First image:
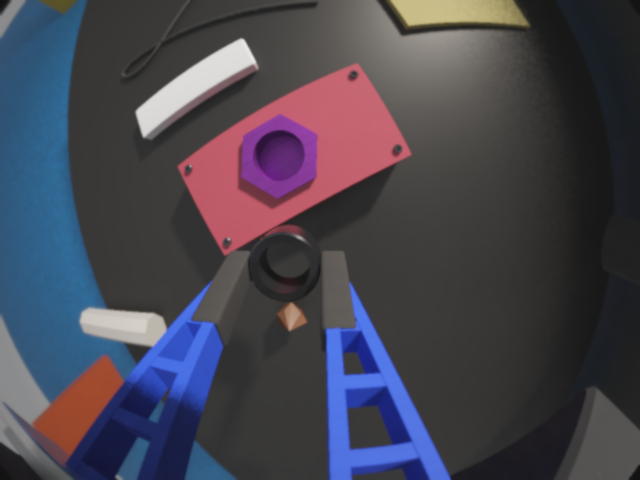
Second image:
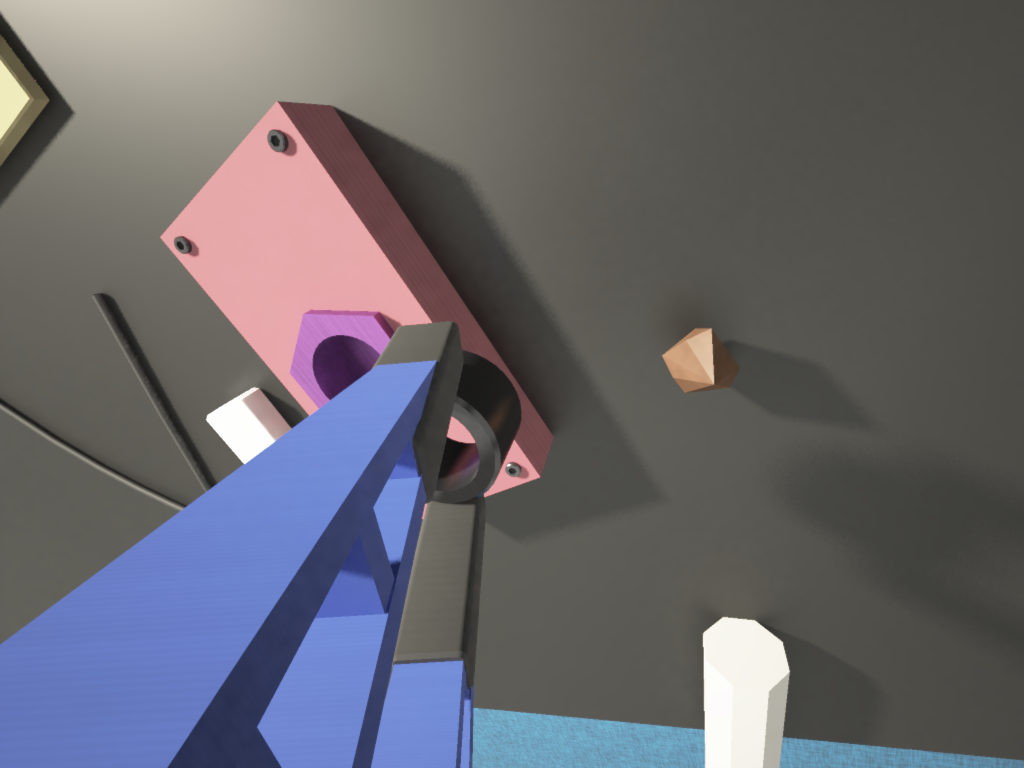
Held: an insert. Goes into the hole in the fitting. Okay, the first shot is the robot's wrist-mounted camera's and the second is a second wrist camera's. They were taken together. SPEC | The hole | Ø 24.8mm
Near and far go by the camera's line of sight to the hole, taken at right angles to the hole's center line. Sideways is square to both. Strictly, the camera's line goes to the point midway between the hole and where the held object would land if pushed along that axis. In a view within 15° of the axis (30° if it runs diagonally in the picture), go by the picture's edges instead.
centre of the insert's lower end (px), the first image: x=289, y=256
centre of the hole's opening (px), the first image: x=278, y=155
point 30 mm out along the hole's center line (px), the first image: x=263, y=143
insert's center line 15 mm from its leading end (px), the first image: x=283, y=269
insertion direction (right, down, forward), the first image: [0.00, -0.20, 0.98]
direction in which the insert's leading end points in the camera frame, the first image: [0.00, -0.21, 0.98]
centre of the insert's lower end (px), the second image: x=461, y=406
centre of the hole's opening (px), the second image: x=352, y=377
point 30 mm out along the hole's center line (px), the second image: x=276, y=439
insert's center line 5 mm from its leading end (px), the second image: x=452, y=419
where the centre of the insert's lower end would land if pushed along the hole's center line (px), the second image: x=496, y=356
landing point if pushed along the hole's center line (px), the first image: x=295, y=243
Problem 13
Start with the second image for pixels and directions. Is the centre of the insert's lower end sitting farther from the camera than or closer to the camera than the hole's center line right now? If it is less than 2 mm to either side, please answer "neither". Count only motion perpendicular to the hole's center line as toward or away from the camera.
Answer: closer
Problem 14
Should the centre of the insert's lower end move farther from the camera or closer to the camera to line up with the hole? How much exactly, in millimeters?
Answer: farther, 36.7 mm
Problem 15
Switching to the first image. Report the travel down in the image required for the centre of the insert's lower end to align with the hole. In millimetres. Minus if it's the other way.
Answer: -42.0
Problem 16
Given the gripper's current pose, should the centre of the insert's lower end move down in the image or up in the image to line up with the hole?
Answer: up
